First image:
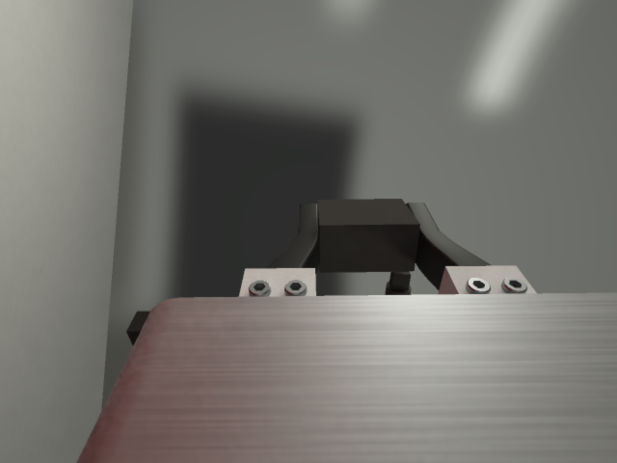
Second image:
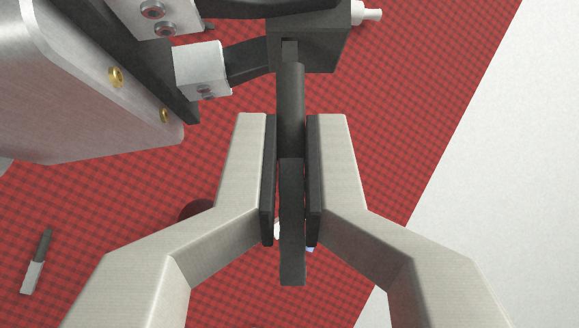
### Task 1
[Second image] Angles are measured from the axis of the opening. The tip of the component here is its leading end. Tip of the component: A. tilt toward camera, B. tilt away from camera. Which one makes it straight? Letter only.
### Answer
B

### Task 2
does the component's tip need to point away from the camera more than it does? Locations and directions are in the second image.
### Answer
yes

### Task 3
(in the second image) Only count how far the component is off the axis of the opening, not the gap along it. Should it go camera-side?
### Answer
No.
